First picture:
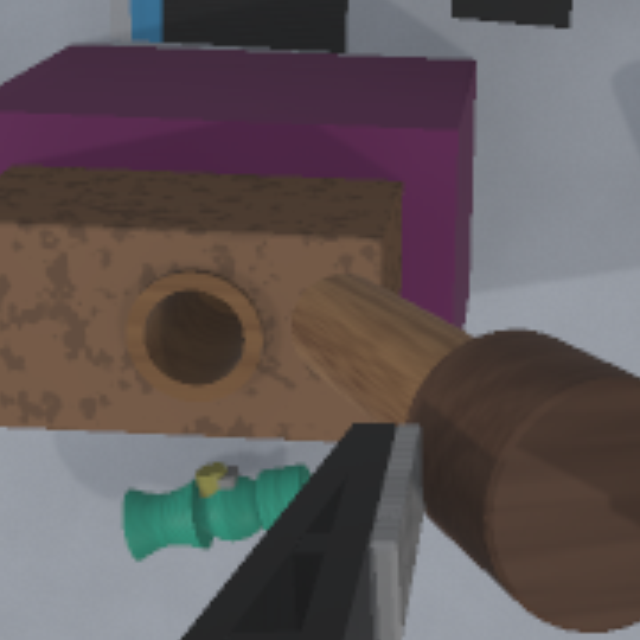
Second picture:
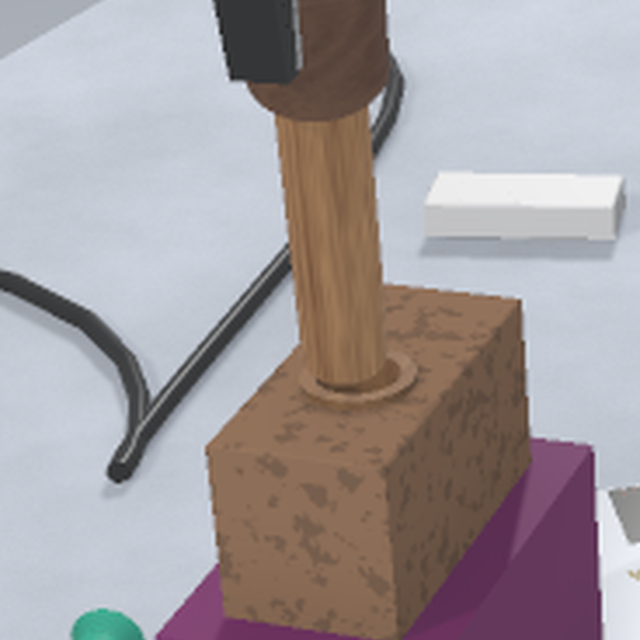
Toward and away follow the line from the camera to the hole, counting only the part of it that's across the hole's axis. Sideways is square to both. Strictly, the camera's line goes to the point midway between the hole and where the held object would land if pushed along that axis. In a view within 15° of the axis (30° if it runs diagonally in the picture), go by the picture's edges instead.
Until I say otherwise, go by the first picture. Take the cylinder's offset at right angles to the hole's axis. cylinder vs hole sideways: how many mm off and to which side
16 mm, right
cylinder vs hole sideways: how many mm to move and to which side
16 mm, left
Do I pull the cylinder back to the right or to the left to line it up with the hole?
left
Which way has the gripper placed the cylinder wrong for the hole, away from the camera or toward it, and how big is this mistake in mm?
Toward the camera, 17 mm.
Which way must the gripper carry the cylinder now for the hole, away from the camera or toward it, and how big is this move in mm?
Away from the camera, 17 mm.
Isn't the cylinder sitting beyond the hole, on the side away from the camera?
No
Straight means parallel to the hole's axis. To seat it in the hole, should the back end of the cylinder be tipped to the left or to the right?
left
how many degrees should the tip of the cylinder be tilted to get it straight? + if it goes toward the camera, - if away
+19°
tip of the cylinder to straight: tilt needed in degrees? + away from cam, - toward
-19°
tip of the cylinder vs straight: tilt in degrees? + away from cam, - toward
+19°
